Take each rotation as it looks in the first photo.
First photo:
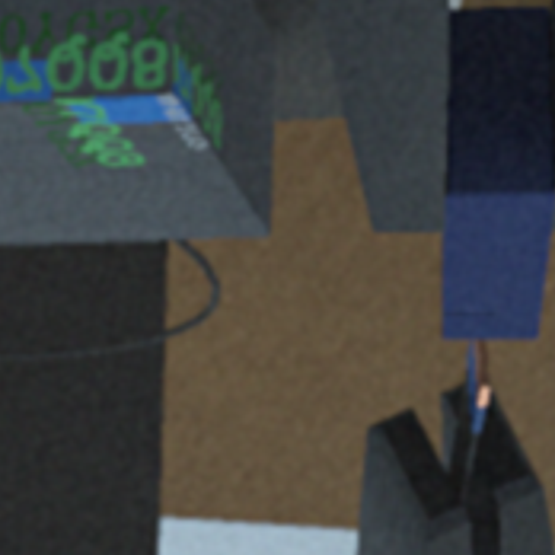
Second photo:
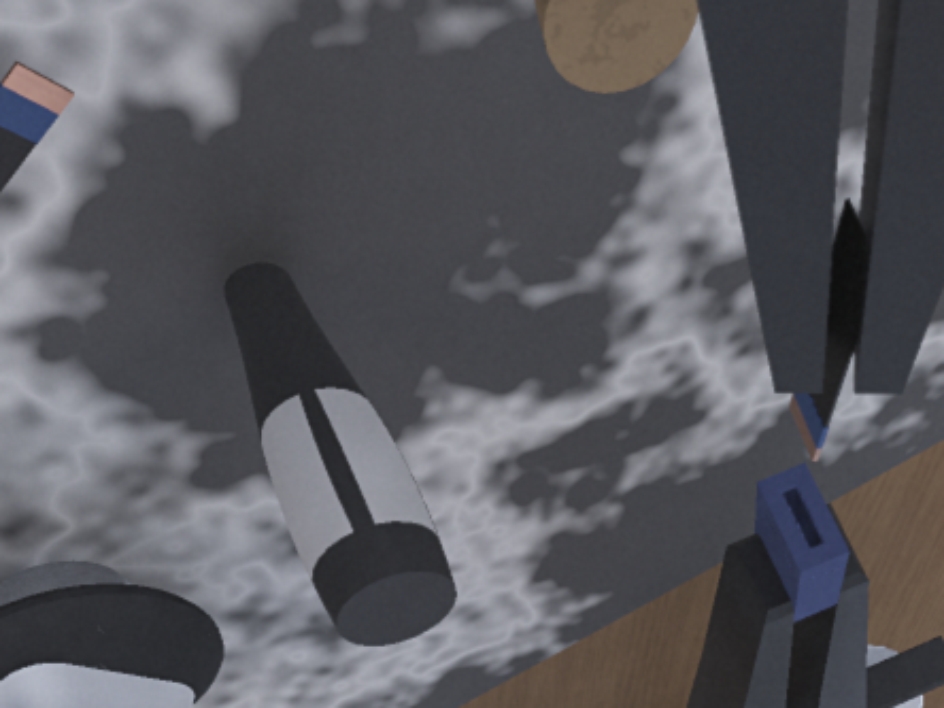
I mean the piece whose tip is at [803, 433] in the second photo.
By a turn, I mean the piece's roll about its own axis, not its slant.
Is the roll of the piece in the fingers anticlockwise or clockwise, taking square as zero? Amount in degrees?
clockwise, 22°
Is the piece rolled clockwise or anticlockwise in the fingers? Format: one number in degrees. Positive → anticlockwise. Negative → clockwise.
-22
